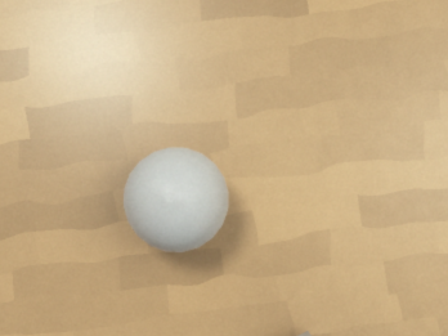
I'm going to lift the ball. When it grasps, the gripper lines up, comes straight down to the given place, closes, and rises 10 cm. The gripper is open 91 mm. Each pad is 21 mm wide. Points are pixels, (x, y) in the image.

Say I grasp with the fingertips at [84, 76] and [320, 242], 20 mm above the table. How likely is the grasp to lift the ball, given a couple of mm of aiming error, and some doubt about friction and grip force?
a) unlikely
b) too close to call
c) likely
b
